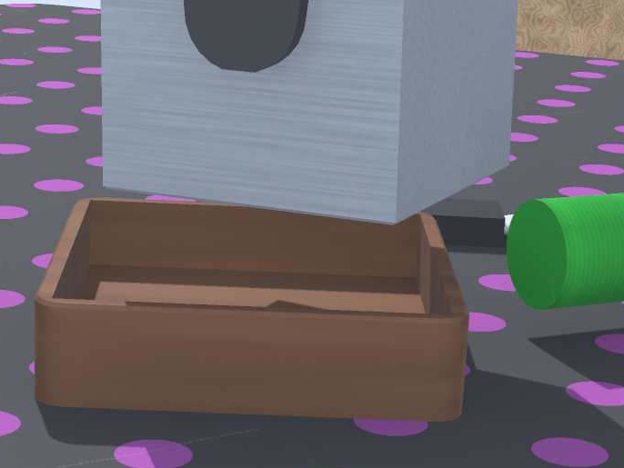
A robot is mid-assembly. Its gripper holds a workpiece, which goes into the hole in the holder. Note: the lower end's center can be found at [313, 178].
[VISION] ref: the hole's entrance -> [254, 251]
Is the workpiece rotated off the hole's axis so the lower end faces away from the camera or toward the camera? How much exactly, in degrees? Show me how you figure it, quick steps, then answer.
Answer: If it were straight, the workpiece would be seen about 77° from end-on
It's seen about 78° from end-on
Its back end leans 78 - 77 = 1° away from the camera, so its lower end points toward the camera
Answer: Toward, 1 deg
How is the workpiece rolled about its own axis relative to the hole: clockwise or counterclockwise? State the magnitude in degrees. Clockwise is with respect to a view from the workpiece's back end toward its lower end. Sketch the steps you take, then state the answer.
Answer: Across its lower end, its midline runs from [180, 162] to [456, 194]
Matched to the hole, that would run from [161, 175] to [465, 180]
So it's rolled about 27° clockwise
Answer: Clockwise, 27 deg
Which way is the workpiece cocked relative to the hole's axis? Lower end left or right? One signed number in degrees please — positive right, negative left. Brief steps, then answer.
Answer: Lower end at [313, 178]
10 mm back along its center line: [315, 90]
If it were straight, that would be at [318, 90]
The difference has a component of 2.6 px left
At about 8.95 px/mm, that's 2.6 / 8.95 = 0.3 mm
Its back end leans asin(0.3 / 10) = 2° that way, so its lower end points right
Answer: 2
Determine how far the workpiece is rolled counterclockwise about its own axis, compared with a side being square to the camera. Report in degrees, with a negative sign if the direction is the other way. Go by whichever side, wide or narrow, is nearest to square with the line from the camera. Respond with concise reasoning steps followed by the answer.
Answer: Across its lower end, its midline runs from [180, 162] to [456, 194]
Square to the camera, that would run from [161, 174] to [466, 181]
So it's rolled about 25° clockwise
Answer: -25
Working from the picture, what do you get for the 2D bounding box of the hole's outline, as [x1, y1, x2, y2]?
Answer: [51, 200, 452, 314]
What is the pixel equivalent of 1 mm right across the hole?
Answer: 8.7
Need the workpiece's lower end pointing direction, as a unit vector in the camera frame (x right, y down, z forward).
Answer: [-0.02, 0.96, 0.28]
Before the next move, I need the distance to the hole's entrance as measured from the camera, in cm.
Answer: 20.2 cm
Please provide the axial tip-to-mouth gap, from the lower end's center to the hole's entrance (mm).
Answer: 8.8 mm
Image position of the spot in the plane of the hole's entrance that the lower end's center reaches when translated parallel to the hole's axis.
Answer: [309, 253]
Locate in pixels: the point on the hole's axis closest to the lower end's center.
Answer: [257, 176]
